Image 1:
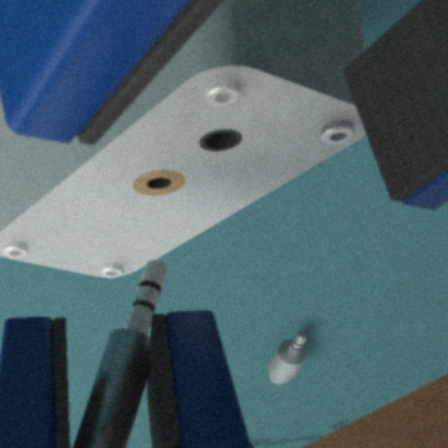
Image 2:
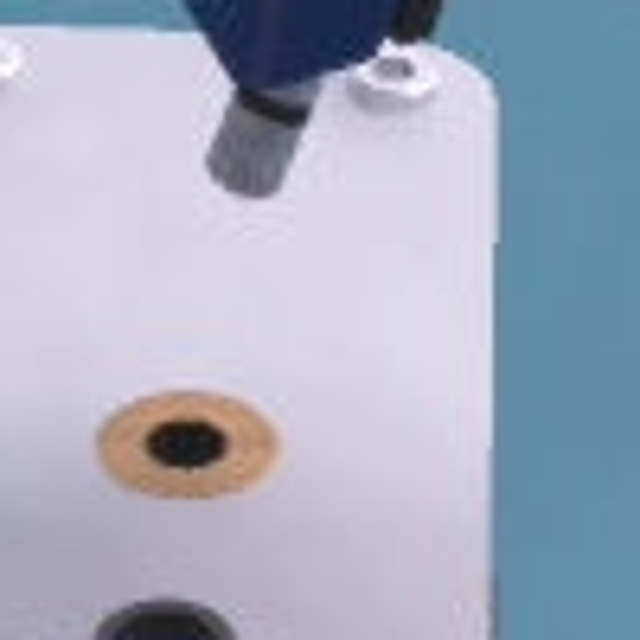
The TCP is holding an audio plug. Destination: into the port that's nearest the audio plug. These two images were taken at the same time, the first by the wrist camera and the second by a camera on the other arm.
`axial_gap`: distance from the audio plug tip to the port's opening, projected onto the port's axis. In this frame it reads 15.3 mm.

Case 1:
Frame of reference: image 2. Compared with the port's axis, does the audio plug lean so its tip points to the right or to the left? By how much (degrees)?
20° left

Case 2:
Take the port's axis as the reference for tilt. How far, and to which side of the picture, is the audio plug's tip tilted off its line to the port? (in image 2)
20° to the left

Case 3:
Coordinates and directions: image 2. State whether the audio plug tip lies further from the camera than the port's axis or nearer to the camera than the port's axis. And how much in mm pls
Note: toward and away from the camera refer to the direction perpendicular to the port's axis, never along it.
1.8 mm nearer
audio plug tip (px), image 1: (157, 263)
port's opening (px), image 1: (158, 183)
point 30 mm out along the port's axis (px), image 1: (170, 358)
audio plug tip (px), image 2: (238, 184)
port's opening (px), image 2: (186, 444)
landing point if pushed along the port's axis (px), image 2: (240, 467)
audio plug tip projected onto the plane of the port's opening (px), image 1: (152, 175)
